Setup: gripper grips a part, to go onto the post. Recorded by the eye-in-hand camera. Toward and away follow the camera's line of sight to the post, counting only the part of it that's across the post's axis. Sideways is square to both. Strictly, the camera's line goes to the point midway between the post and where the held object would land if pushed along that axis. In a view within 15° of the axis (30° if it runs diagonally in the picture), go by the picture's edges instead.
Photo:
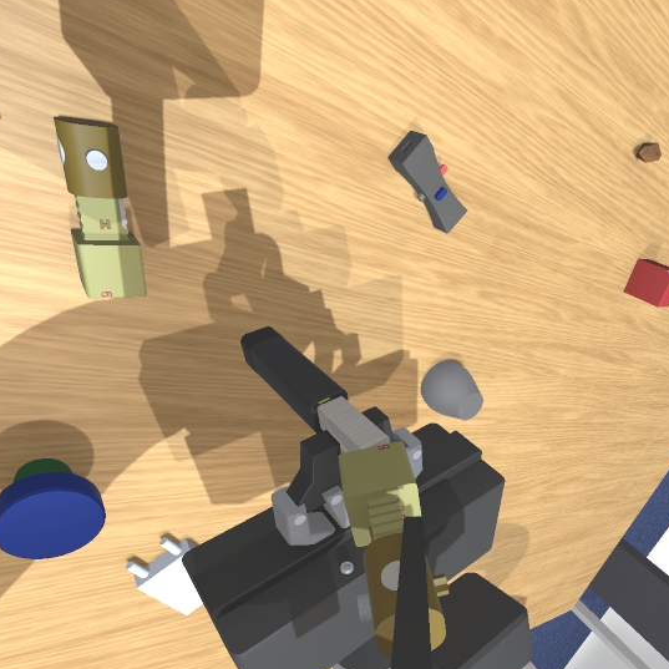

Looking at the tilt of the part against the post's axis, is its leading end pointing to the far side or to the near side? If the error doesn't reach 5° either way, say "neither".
far side
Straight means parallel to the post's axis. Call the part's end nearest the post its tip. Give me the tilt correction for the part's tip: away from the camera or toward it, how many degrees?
Toward the camera, 18.1°
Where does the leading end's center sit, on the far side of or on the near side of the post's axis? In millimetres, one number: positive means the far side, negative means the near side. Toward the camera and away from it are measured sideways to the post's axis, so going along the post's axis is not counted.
-4.1
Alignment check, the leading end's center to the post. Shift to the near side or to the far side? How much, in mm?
far side, 4.1 mm
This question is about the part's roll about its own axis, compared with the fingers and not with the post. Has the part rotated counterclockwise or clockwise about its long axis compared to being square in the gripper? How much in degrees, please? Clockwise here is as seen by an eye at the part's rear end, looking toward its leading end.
counterclockwise, 5.7°
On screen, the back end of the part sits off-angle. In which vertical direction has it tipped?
Down
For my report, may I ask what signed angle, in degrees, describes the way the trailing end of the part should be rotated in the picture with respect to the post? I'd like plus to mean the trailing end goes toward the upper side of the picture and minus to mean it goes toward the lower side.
+20.6°
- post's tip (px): x=377, y=455
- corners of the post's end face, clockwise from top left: x=362, y=450, x=389, y=436, x=390, y=459, x=364, y=473
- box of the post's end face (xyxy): [362, 436, 390, 473]
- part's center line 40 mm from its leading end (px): x=398, y=573
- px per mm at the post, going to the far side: 1.9
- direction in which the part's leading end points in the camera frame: [-0.21, -0.57, 0.79]
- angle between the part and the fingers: 11.9°
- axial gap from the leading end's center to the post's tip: 7.4 mm
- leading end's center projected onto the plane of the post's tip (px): x=362, y=458
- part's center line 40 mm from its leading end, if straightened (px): x=462, y=555
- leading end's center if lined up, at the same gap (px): x=390, y=467
